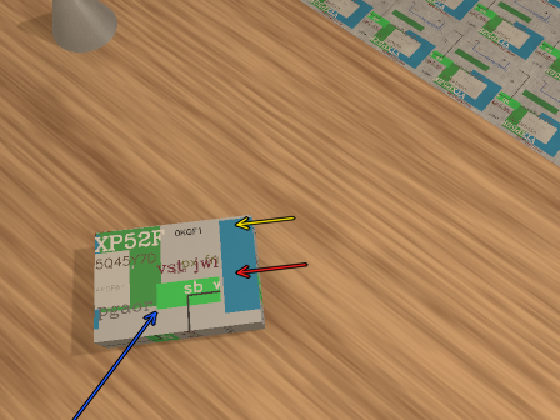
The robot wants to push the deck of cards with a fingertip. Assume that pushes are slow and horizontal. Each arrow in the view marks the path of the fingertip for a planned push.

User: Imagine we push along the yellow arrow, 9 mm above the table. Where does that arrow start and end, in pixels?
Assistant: From (293, 218) to (237, 224)

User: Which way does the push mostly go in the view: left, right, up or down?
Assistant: left

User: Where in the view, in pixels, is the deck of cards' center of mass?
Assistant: (180, 281)

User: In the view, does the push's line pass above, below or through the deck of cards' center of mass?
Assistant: Above it

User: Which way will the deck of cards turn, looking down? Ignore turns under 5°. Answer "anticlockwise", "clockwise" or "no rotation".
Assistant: anticlockwise
